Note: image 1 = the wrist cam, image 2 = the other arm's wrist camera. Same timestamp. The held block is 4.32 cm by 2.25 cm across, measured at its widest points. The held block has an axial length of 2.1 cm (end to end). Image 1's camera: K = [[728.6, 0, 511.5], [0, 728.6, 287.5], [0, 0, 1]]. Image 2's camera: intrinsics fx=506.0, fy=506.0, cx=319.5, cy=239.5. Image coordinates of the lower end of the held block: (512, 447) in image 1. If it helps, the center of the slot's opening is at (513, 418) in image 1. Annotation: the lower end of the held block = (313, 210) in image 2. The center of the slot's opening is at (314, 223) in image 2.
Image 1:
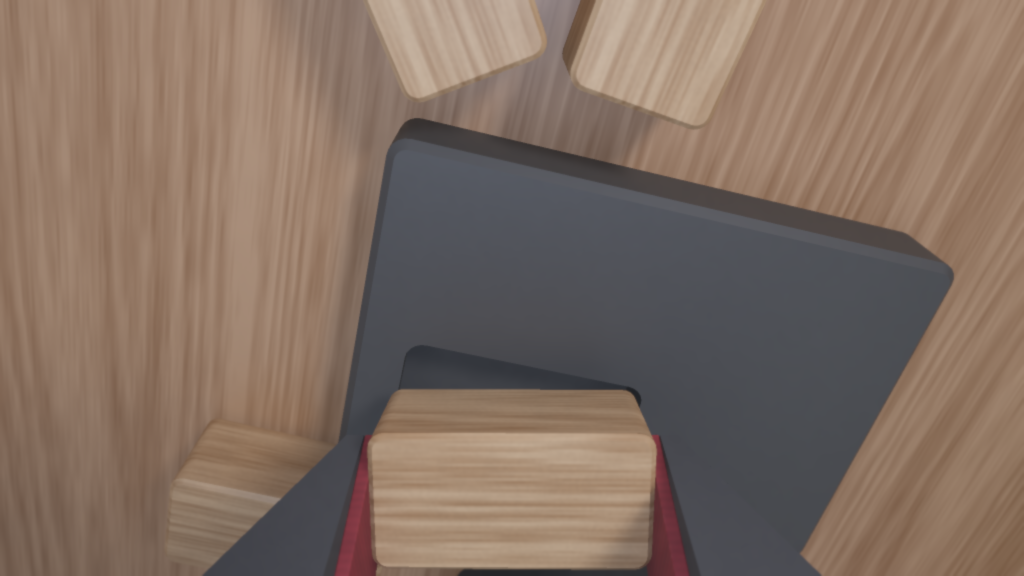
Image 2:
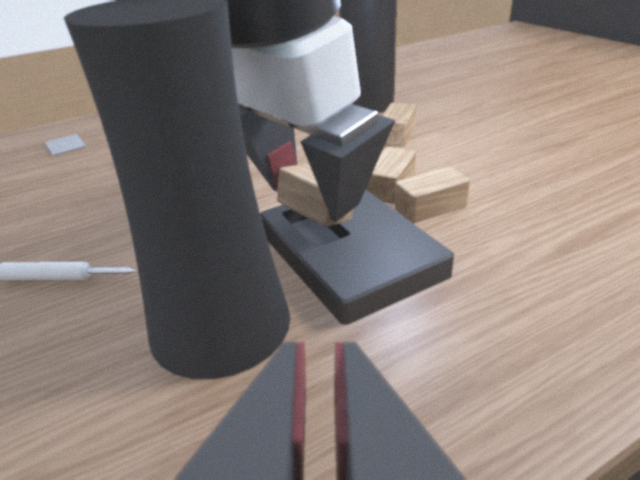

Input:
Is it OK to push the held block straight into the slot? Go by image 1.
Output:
Not yet. Tilt the held block's back end 14 degrees away from the viewer, pivoting on its leading end. Turn it 13 degrees clockwise, as seen from its back end. Then slide it straight in.
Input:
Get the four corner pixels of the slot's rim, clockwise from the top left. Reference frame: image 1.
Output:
(408, 341), (646, 390), (608, 487), (386, 445)
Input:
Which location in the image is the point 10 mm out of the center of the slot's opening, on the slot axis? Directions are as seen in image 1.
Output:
(513, 452)
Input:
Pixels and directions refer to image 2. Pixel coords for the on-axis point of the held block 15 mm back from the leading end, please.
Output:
(316, 185)
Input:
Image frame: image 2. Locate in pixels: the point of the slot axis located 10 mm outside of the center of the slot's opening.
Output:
(313, 208)
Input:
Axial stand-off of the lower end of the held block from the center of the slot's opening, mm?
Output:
8.5 mm
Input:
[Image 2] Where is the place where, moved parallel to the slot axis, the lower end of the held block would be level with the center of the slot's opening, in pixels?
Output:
(314, 223)
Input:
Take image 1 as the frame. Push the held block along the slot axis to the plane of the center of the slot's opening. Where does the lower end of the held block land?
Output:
(512, 419)
